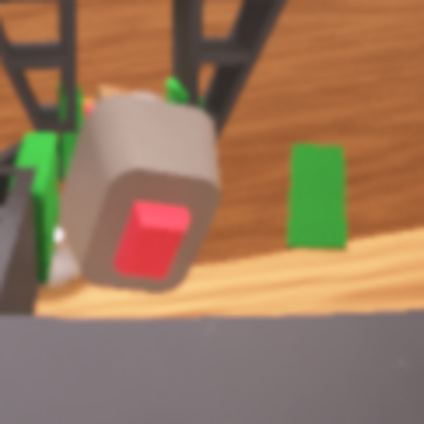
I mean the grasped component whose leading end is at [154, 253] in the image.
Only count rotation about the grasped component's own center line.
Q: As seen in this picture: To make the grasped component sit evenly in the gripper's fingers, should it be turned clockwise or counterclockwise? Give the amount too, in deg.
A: 14° counterclockwise
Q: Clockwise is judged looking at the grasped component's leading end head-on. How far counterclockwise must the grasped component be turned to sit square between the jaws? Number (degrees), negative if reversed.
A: 14
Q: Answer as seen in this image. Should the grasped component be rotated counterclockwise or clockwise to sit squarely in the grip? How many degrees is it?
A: 14° counterclockwise
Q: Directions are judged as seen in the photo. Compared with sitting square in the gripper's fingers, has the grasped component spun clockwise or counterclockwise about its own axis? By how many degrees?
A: 14° clockwise
